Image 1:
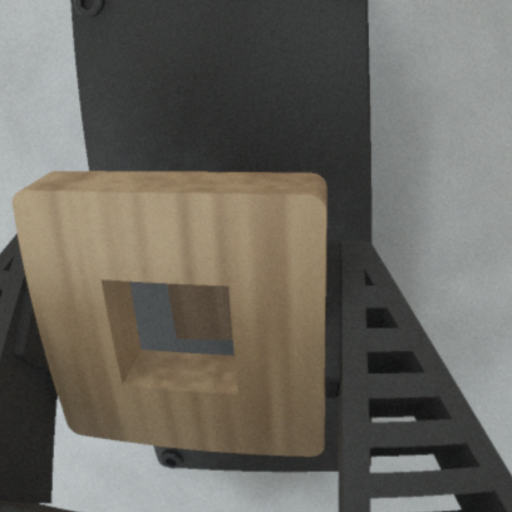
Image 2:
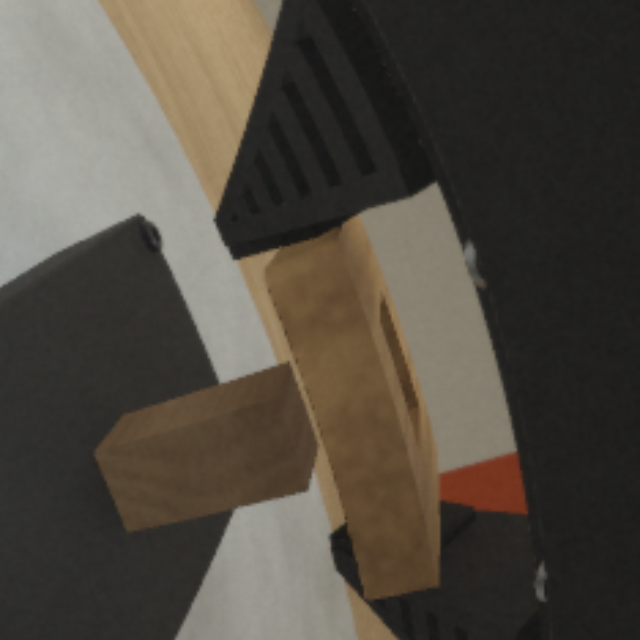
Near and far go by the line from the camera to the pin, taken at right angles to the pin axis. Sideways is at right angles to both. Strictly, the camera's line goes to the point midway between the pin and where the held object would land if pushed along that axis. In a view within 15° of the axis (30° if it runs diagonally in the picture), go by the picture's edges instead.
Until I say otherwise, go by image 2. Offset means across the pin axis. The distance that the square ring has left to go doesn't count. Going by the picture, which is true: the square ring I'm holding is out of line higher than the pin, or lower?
higher
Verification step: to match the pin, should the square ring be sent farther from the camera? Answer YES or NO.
NO
